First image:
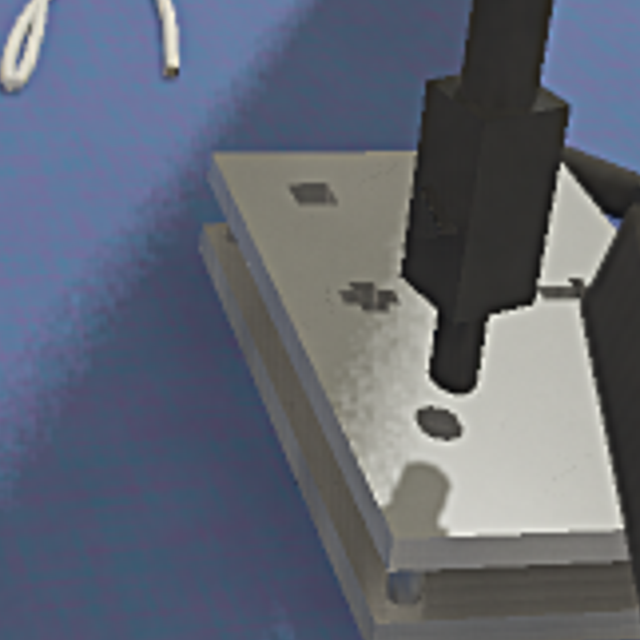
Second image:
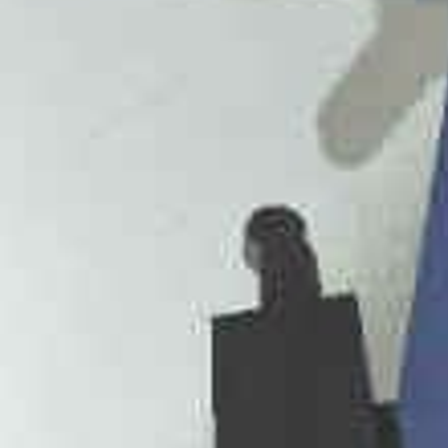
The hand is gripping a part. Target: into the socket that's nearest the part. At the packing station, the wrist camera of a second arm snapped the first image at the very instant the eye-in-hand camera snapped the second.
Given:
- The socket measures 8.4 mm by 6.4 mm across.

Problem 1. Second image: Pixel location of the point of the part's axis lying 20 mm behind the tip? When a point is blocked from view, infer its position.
(298, 401)
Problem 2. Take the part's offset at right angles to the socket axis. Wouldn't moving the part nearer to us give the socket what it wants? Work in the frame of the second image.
No
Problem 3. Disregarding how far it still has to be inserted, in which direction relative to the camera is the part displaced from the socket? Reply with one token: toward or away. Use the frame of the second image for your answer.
toward
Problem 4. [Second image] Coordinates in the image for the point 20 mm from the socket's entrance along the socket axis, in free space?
(270, 364)
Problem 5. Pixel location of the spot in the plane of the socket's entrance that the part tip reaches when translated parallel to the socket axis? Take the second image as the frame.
(290, 210)
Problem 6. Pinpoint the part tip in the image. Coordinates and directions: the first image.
(452, 380)
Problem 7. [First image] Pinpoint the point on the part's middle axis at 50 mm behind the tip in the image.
(504, 50)
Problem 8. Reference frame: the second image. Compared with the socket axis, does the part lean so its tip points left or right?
left
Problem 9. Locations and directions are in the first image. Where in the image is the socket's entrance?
(438, 423)
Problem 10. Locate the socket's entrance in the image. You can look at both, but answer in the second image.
(275, 242)
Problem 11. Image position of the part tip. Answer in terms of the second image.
(288, 269)
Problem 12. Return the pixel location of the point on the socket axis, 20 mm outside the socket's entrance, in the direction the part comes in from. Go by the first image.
(465, 305)
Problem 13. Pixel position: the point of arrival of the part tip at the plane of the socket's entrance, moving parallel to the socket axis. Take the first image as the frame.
(439, 438)
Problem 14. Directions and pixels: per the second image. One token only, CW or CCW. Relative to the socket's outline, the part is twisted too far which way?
CCW
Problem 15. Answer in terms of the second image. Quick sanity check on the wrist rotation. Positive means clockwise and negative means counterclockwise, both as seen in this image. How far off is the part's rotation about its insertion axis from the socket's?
-14.9°
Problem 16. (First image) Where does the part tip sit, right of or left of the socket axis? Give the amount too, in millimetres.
right, 0.5 mm
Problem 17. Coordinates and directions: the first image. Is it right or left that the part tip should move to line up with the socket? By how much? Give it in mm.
left, 0.5 mm
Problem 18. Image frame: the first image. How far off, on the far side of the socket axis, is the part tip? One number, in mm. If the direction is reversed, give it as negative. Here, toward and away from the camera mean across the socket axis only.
-3.8
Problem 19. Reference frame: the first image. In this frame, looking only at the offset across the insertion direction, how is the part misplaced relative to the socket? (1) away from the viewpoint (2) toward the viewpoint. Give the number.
2
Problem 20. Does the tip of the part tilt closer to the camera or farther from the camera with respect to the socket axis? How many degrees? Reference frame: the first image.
farther, 1.4°
